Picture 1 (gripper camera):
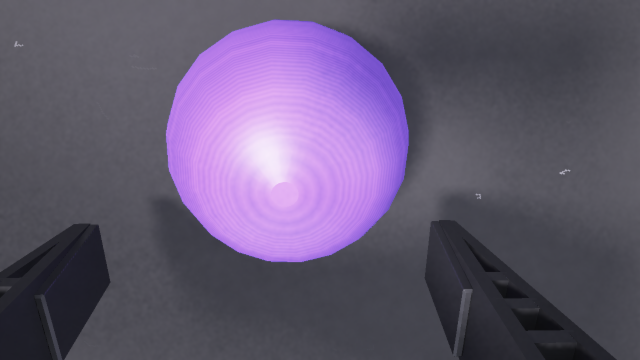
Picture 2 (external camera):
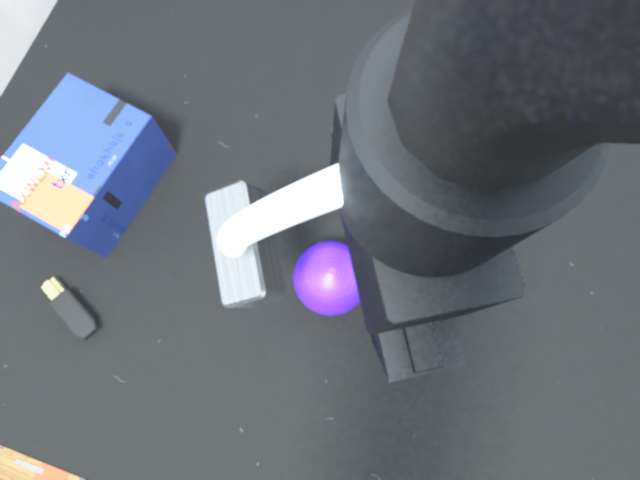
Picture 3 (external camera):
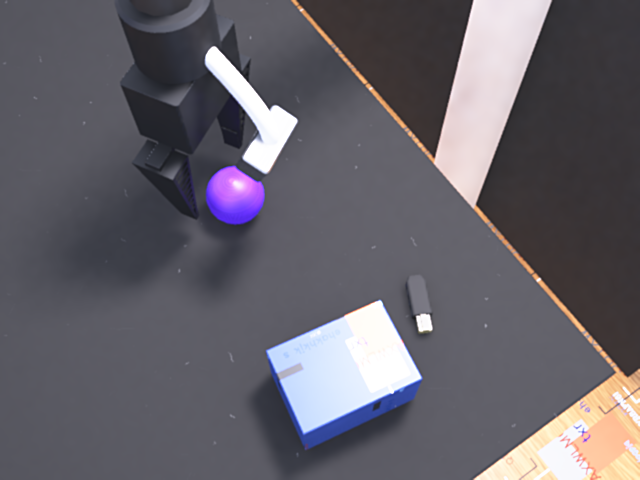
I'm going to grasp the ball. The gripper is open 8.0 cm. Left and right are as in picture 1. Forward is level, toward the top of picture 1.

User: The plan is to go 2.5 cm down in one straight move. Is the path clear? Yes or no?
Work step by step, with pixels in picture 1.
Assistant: Path of the gripper's tip: (267, 251) to (273, 205)
Height above the table: 3.1 cm to 0.5 cm
Nothing is in the way.
Answer: Yes
